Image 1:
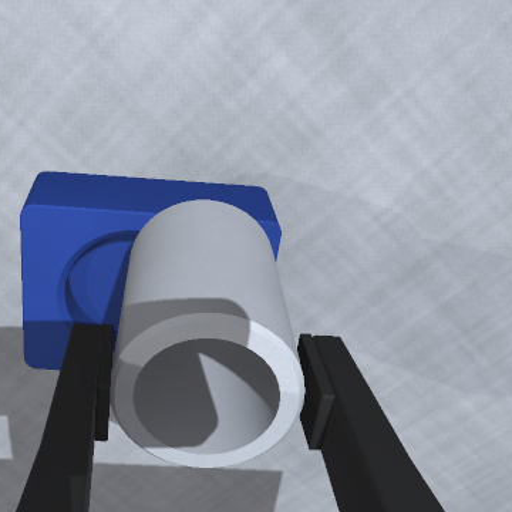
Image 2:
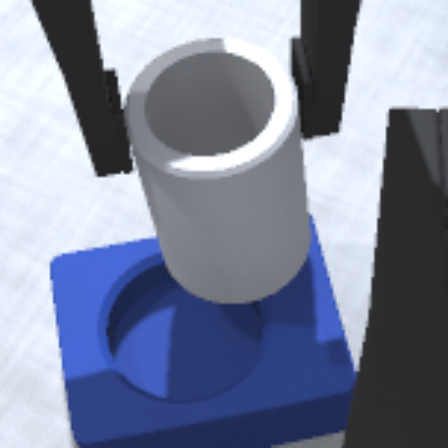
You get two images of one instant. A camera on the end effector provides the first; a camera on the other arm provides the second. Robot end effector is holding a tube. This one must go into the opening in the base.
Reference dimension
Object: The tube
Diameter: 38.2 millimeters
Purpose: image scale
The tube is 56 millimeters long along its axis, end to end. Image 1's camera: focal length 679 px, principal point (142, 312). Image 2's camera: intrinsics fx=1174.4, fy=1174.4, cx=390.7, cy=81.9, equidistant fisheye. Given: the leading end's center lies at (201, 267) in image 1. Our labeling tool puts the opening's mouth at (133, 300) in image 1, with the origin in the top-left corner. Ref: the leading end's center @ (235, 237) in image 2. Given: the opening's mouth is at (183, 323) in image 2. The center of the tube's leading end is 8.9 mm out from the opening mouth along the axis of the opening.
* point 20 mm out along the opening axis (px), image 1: (130, 338)
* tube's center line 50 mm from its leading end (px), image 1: (205, 380)
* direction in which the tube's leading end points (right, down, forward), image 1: [0.06, -0.51, 0.86]
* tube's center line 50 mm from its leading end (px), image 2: (212, 119)
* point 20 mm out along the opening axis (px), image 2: (174, 285)
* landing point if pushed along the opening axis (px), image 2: (237, 255)
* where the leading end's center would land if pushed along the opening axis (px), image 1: (199, 252)
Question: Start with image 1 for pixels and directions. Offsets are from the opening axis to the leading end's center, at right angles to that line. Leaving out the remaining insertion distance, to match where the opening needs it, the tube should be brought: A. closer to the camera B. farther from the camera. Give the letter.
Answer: B
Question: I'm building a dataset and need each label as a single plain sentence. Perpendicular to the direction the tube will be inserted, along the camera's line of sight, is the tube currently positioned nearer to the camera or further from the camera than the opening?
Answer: It is positioned nearer to the camera.
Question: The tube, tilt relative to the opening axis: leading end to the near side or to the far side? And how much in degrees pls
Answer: far side, 1 degree
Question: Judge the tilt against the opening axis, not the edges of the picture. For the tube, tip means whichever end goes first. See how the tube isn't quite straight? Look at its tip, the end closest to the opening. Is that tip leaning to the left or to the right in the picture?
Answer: Right
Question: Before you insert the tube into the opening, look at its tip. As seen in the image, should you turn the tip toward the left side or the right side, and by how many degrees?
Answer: The left side, 2 degrees
